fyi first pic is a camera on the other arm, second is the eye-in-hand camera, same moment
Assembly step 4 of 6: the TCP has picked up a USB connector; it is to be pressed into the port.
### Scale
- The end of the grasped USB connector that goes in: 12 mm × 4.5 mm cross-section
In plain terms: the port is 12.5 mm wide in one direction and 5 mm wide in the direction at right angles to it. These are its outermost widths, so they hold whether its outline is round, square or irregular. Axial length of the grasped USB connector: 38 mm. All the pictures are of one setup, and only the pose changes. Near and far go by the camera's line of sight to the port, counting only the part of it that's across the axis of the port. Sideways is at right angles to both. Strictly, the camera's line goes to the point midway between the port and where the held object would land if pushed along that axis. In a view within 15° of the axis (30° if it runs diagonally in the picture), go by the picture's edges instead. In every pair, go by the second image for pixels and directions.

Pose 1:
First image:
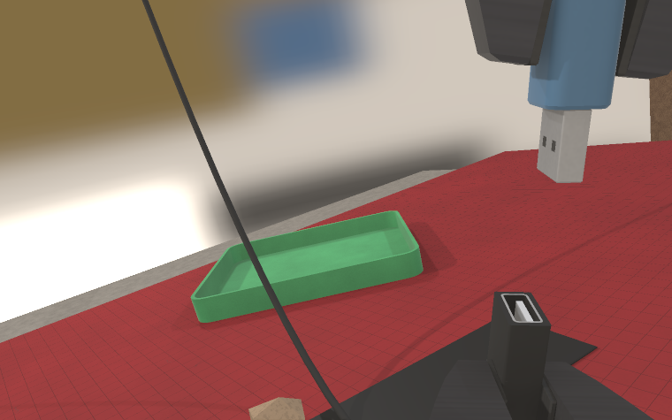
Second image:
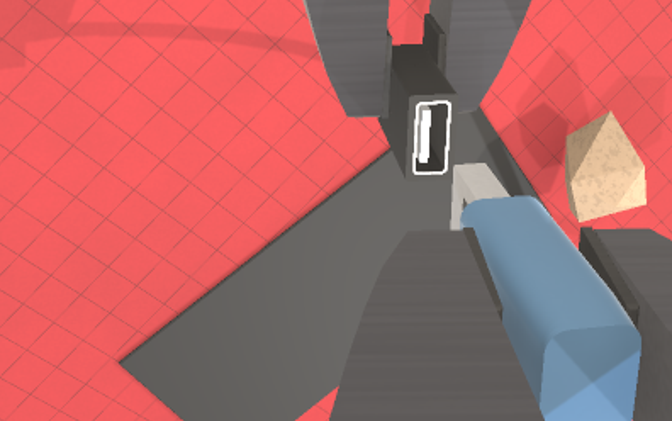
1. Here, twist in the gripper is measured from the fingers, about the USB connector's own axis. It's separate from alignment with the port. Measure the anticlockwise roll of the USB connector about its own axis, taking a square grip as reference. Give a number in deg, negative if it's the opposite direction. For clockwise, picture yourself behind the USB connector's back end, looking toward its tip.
0
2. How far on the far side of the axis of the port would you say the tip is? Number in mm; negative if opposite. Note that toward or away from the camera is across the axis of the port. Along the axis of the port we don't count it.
-4.9
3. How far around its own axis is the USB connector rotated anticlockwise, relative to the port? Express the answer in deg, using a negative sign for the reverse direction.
+1
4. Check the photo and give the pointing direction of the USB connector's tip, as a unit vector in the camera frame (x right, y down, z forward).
[-0.12, -0.31, 0.94]
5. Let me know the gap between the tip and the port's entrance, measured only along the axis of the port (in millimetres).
28.6 mm

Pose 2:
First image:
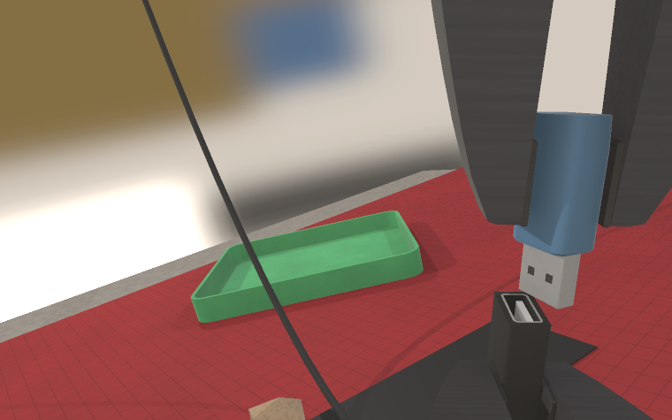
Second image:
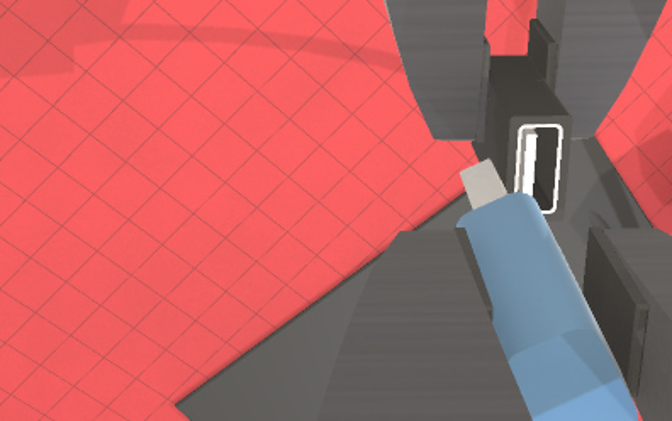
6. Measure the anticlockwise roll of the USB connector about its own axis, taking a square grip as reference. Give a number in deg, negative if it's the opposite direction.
+27
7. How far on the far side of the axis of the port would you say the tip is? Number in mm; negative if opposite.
+0.9
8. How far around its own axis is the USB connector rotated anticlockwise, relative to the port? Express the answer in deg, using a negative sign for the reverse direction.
+27
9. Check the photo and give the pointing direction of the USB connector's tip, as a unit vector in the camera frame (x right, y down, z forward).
[0.01, -0.34, 0.94]
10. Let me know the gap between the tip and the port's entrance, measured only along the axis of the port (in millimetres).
0.5 mm

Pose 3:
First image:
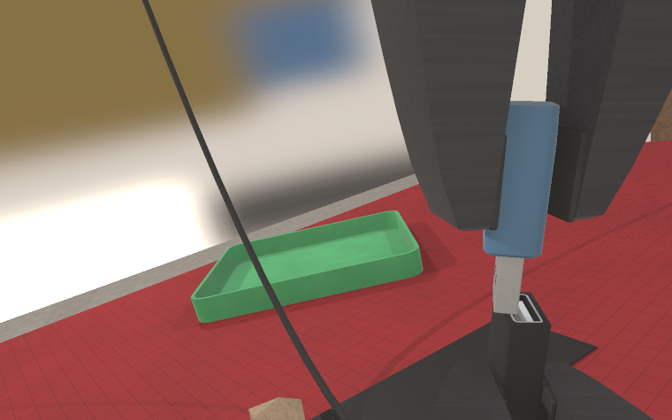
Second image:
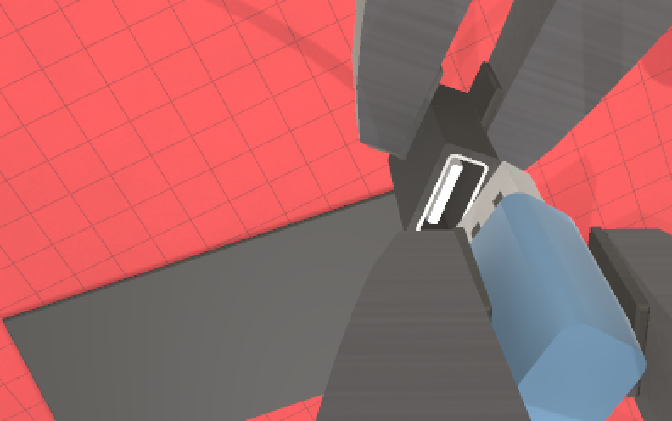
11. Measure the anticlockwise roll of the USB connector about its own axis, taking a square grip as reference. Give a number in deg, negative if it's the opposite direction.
-30
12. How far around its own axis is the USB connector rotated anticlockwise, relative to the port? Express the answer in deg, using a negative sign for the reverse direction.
-10
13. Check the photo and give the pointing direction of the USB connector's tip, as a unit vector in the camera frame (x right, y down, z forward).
[0.01, -0.32, 0.95]
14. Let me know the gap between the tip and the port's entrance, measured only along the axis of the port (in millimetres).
2.8 mm

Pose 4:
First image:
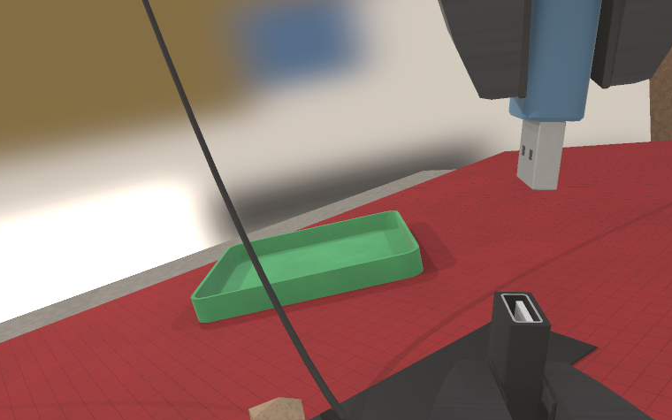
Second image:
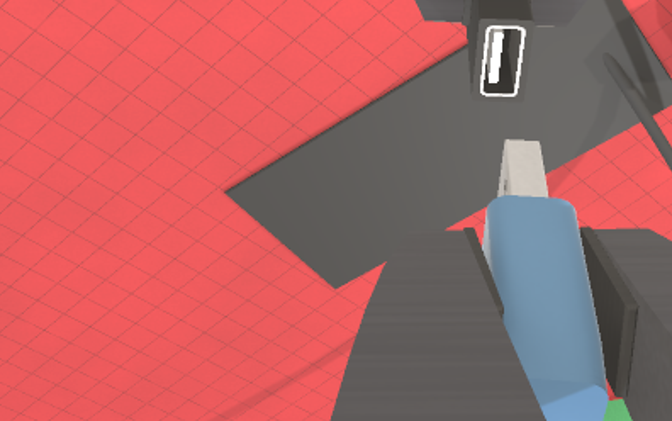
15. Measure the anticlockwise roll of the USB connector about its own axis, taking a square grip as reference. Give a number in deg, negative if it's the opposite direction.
+1
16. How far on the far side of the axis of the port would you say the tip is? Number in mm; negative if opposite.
+0.1
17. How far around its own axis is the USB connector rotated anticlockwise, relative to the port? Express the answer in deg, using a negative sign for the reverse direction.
0
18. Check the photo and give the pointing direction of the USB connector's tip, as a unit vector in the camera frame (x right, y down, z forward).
[0.13, -0.54, 0.83]
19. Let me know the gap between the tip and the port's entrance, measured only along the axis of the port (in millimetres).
26.2 mm

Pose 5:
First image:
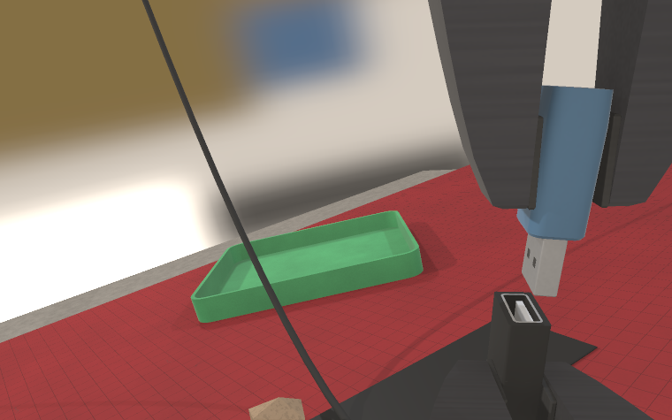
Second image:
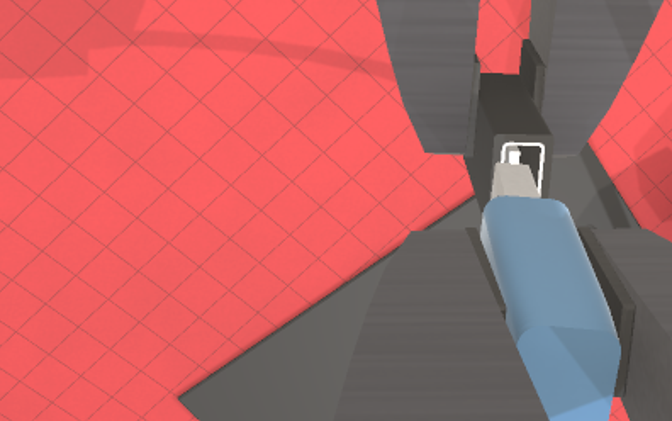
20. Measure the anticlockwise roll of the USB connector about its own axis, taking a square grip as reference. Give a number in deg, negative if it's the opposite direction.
-3
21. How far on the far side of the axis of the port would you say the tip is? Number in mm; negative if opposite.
-1.3
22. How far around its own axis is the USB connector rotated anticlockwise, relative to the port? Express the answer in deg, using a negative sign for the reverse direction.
-2
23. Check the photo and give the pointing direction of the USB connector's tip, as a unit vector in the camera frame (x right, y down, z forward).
[0.09, -0.31, 0.95]
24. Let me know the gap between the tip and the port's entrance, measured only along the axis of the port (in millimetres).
5.4 mm

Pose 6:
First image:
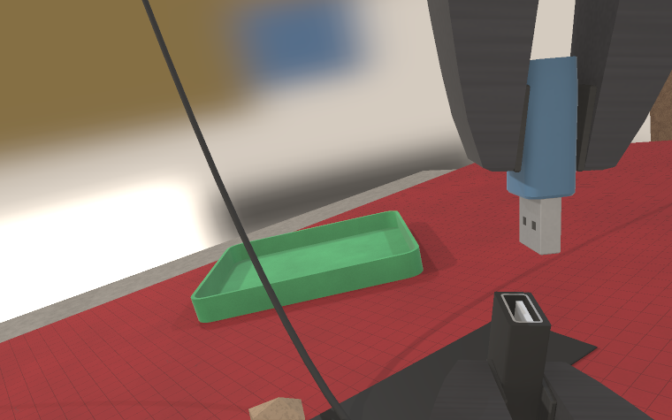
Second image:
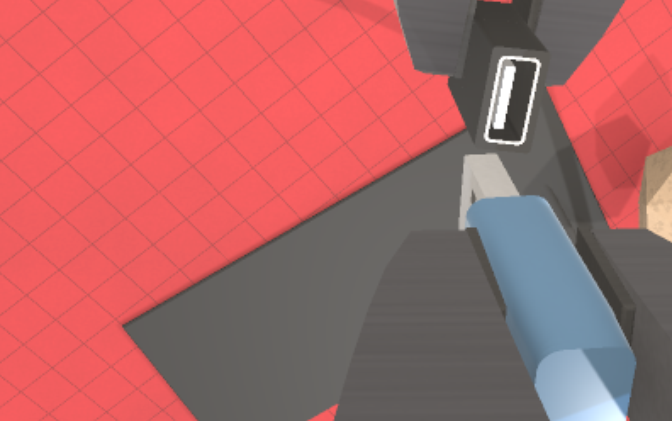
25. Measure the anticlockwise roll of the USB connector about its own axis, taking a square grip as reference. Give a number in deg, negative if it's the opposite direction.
0
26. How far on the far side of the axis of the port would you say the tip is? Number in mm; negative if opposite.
+5.2
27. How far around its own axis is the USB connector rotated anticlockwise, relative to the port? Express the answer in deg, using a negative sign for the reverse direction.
+7
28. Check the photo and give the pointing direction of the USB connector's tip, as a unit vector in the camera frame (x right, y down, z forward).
[-0.08, -0.40, 0.91]
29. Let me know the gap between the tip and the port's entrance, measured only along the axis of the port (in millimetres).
9.9 mm
